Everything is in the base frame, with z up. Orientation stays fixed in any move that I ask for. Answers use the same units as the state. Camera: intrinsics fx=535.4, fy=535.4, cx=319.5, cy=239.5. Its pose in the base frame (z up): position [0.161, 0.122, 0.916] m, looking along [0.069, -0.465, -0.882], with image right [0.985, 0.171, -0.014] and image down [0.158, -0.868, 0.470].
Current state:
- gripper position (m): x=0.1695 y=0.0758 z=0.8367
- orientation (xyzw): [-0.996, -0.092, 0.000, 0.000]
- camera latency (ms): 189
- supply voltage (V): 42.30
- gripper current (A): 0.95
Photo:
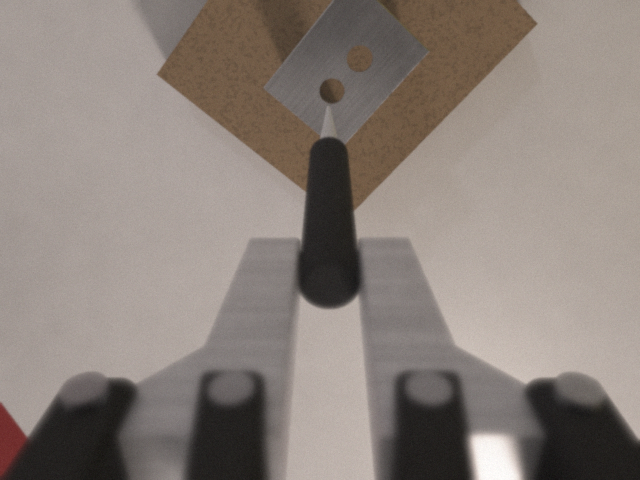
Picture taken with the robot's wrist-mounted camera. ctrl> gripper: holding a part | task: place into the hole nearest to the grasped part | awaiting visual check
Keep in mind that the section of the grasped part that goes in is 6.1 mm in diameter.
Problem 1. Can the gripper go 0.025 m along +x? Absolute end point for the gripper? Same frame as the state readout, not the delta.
x=0.1945 y=0.0758 z=0.8367
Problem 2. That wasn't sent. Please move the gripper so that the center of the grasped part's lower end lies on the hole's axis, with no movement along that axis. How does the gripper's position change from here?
x=0.0012 y=0.0003 z=0.0000
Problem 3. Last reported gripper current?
0.95 A
